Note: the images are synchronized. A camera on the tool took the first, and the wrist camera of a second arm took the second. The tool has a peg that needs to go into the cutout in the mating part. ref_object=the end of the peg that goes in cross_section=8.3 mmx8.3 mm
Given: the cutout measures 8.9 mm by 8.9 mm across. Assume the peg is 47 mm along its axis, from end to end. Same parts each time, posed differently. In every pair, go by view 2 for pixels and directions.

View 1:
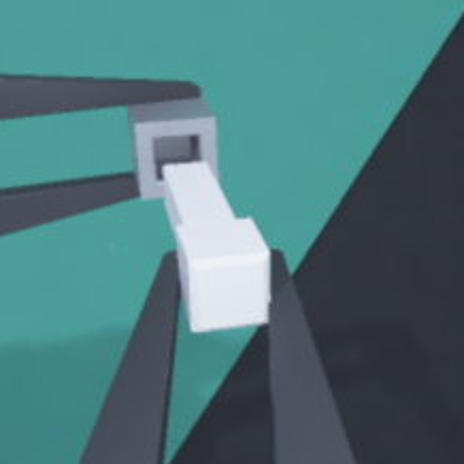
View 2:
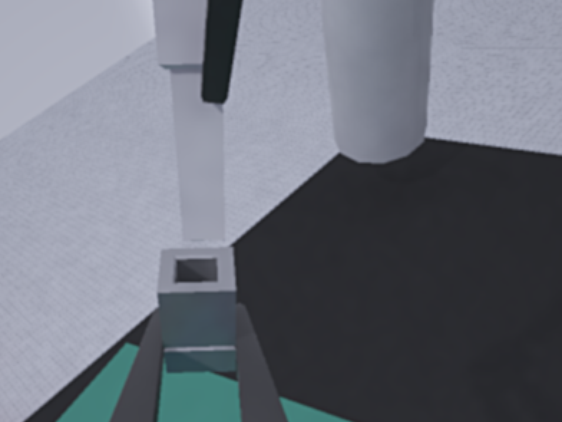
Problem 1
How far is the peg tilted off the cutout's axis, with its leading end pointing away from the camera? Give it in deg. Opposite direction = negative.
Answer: 0.0

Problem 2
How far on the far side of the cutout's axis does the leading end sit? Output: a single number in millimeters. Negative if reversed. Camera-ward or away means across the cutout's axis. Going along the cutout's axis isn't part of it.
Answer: 0.0

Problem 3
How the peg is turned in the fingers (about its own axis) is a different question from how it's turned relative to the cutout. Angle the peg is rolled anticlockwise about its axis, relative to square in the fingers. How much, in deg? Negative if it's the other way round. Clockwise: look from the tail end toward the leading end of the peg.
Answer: 0.1

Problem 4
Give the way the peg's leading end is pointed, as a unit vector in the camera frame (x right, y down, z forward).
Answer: [0.01, 0.76, 0.66]

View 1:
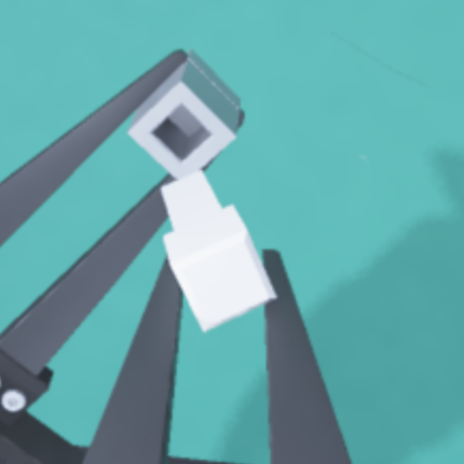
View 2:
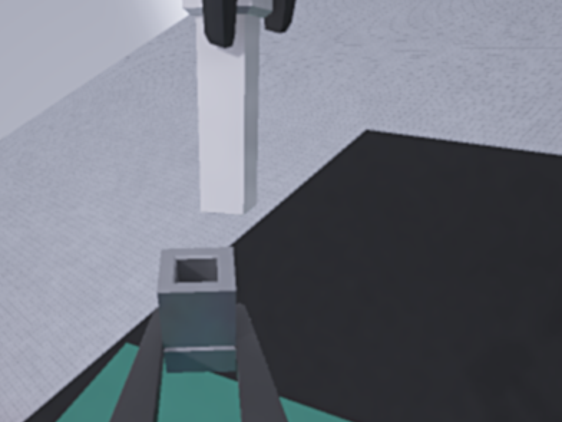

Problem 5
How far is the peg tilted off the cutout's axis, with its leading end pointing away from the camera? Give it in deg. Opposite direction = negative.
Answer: -15.9

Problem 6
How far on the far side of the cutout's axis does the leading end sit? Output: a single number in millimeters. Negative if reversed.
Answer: -2.7

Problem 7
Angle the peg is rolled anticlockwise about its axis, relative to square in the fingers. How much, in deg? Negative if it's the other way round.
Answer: 21.6

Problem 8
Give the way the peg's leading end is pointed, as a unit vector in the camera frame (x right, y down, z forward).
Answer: [0.01, 0.91, 0.42]

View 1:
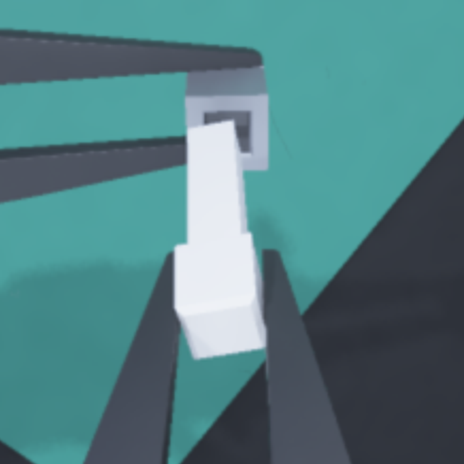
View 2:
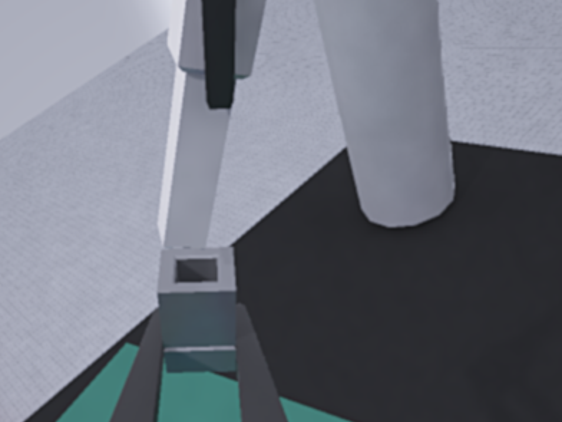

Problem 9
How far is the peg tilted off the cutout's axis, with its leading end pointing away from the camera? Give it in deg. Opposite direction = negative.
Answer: -0.5

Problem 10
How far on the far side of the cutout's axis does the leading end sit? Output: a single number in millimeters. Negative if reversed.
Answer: -2.3

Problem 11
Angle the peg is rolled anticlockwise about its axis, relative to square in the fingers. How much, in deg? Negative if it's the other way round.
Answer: 9.9

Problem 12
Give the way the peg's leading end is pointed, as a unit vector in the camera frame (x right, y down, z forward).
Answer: [-0.18, 0.76, 0.62]

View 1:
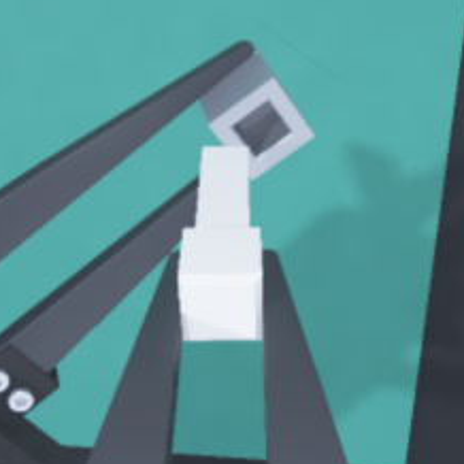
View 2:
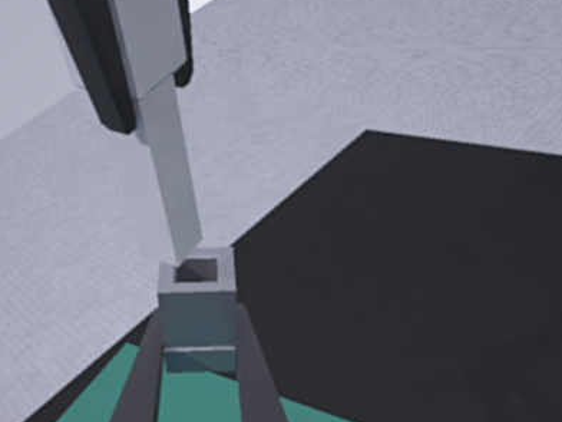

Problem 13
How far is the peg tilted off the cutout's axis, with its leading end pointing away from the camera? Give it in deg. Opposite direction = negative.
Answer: 8.2

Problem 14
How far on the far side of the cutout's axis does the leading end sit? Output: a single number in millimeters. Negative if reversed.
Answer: -8.4

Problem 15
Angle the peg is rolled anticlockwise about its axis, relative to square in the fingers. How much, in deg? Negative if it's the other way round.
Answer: 0.0

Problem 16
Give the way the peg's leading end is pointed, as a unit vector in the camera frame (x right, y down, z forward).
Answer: [0.10, 0.64, 0.76]

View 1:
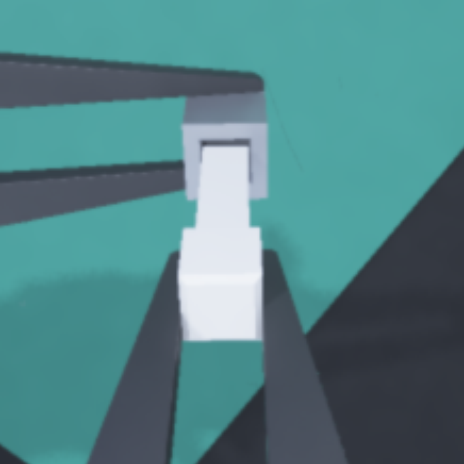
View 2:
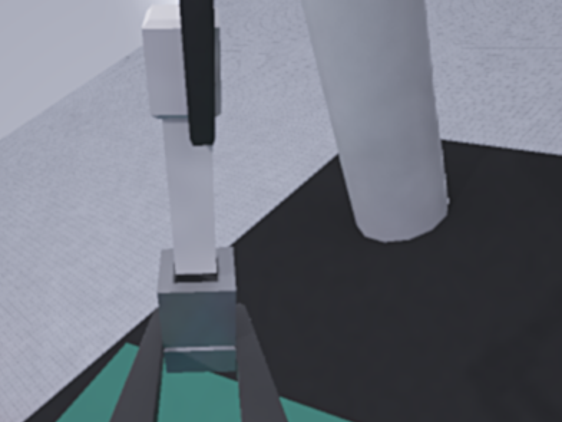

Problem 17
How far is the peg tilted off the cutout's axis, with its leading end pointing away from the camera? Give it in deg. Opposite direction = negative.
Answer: 0.0

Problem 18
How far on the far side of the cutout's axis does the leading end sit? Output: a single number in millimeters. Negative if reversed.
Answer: 0.0

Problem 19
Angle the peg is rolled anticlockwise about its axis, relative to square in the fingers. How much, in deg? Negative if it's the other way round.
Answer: 0.0

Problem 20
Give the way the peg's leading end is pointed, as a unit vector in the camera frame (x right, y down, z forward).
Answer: [0.01, 0.76, 0.66]

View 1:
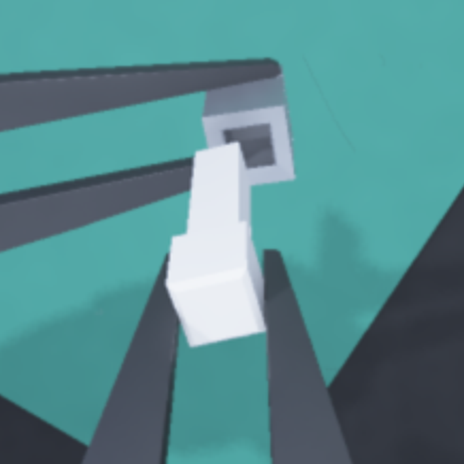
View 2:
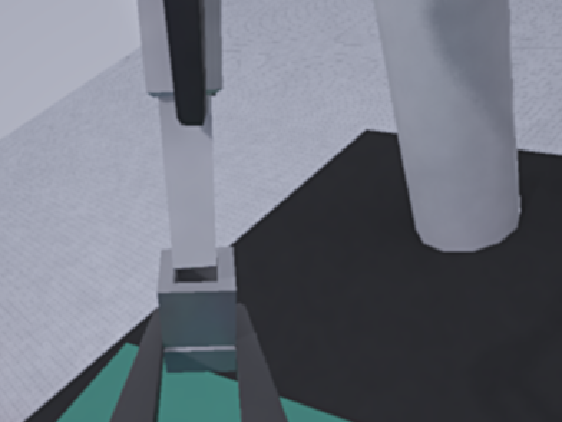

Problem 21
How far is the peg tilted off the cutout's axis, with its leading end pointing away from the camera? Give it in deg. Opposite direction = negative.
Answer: -1.6

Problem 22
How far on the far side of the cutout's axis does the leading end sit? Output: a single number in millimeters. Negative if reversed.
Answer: -4.9

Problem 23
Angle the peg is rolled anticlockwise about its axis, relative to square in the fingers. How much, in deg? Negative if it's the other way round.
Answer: 13.7

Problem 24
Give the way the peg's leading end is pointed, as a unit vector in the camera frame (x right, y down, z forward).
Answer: [0.01, 0.77, 0.63]
